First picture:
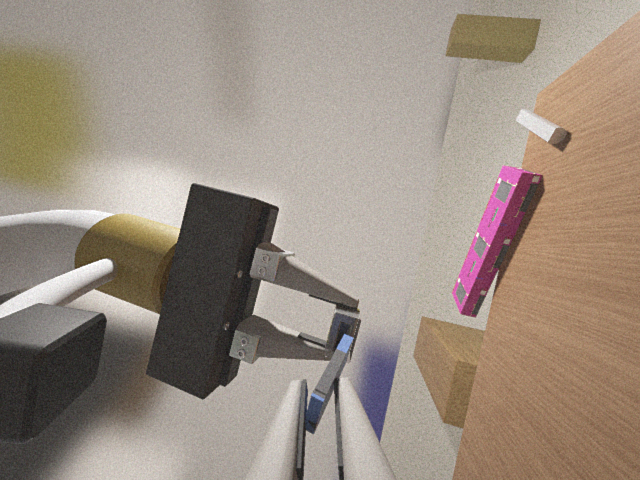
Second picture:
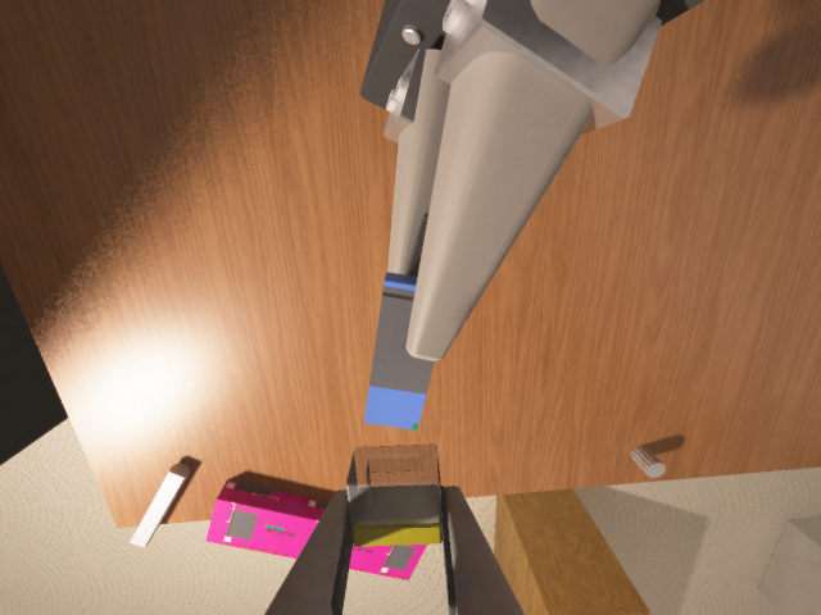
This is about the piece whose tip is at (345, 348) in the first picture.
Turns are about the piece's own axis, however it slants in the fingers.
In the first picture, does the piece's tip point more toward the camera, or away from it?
away
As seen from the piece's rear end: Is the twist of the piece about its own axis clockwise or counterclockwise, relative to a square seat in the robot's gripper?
clockwise
